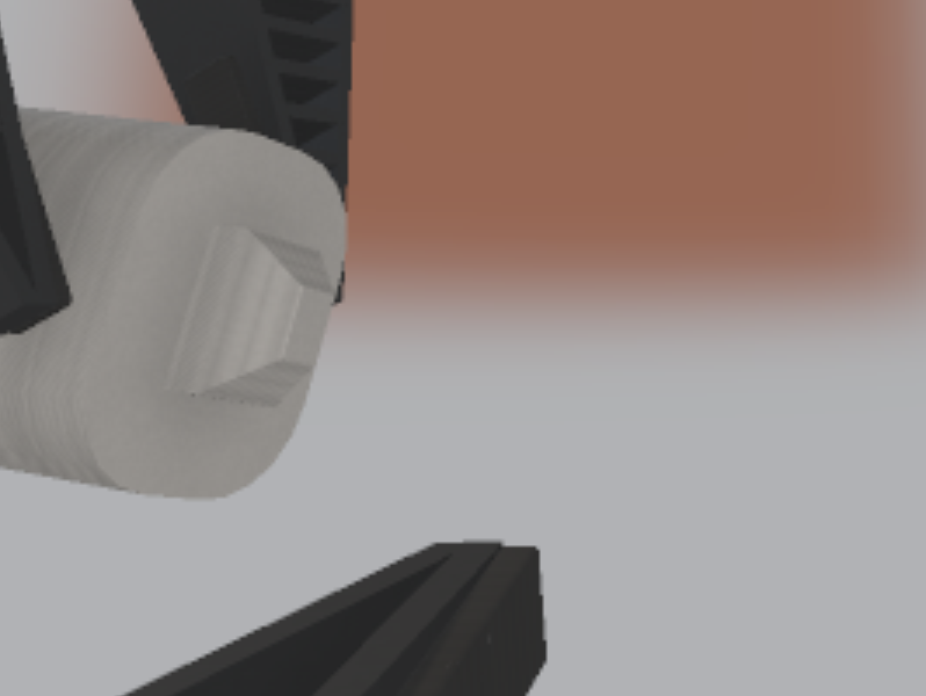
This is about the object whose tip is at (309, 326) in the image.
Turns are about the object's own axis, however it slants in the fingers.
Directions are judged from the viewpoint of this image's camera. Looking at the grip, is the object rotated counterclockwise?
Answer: No
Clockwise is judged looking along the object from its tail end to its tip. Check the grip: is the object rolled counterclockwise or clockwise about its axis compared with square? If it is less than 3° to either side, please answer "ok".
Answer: Counterclockwise
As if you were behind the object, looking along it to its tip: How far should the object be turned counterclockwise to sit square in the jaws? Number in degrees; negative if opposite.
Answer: -11.0
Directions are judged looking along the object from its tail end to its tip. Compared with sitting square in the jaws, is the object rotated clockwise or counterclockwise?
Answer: Counterclockwise
